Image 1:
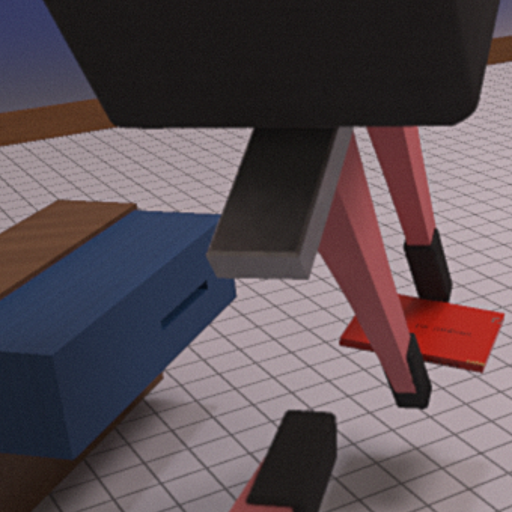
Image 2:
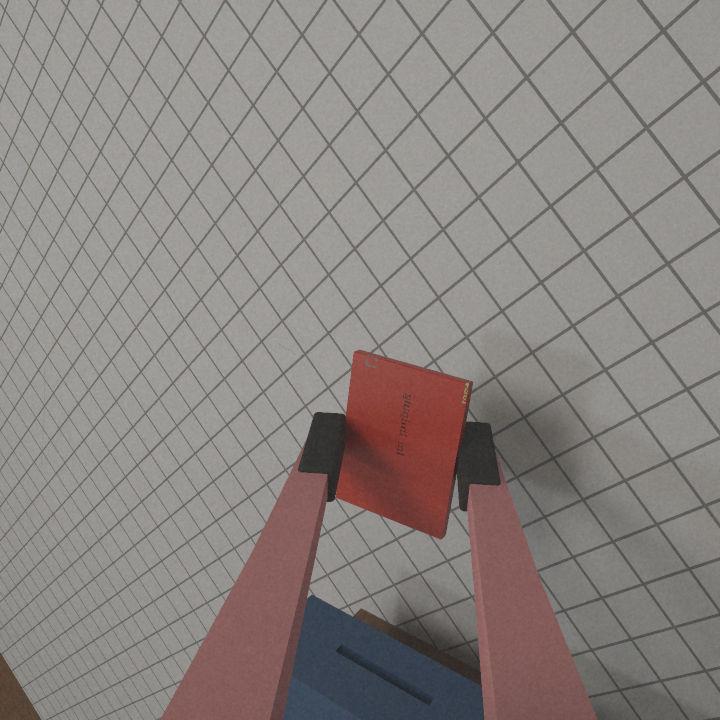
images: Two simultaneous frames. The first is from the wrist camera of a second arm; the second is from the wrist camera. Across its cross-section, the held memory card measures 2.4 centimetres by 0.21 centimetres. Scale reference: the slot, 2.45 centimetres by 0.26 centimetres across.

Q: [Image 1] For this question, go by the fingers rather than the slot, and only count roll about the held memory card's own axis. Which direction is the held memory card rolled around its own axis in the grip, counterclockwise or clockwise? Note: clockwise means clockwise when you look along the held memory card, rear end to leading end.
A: Clockwise
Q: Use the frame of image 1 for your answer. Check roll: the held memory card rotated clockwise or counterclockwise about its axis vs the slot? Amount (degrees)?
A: Counterclockwise, 4°
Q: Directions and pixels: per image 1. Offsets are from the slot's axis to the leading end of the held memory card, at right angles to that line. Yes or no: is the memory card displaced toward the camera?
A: No
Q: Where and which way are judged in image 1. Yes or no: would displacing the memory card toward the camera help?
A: Yes
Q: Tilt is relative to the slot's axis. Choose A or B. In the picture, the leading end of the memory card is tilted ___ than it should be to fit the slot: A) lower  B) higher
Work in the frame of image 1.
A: B
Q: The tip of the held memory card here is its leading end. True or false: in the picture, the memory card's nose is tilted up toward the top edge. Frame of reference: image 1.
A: True
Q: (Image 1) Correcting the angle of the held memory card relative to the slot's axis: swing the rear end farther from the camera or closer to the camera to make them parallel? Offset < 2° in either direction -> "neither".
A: Closer
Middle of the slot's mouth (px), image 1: [185, 304]
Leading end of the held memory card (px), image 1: [355, 316]
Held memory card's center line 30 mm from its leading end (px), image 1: [485, 340]
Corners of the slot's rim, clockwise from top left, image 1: [160, 321], [206, 279], [208, 289], [162, 331]
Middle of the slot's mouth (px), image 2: [383, 673]
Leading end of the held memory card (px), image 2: [388, 516]
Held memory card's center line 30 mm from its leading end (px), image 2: [410, 375]
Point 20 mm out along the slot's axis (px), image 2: [389, 602]
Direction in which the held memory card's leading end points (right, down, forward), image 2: [-0.12, 0.95, 0.30]
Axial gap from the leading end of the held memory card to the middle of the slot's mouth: 40 mm
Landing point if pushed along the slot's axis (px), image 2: [377, 664]
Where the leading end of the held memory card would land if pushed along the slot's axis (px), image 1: [190, 305]
